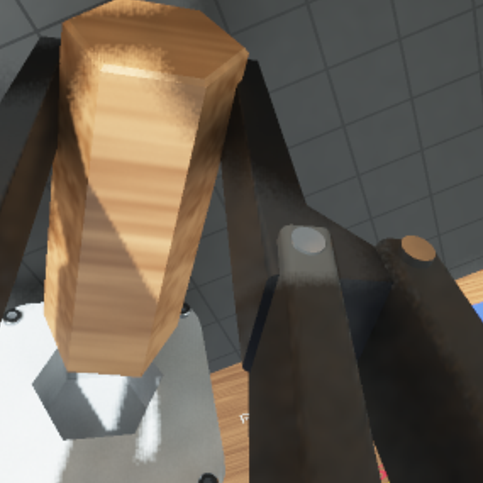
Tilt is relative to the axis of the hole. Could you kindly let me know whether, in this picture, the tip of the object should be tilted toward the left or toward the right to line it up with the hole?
The tip should be tilted toward the right.
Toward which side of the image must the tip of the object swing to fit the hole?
Right
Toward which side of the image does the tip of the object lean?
Left
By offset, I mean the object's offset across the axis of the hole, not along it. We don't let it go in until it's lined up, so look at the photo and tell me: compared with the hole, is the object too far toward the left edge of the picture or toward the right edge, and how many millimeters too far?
Toward the right edge, 2.0 mm
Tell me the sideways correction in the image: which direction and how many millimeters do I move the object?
Left, 2.0 mm
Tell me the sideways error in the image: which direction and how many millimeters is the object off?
Right, 2.0 mm
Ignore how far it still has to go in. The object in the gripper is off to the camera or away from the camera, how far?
Away from the camera, 4.9 mm.
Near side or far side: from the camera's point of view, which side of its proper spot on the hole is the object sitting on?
Far side
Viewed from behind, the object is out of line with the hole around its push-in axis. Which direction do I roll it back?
Counterclockwise
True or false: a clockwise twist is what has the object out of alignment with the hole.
True
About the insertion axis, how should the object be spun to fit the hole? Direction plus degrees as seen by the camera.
CCW 7°
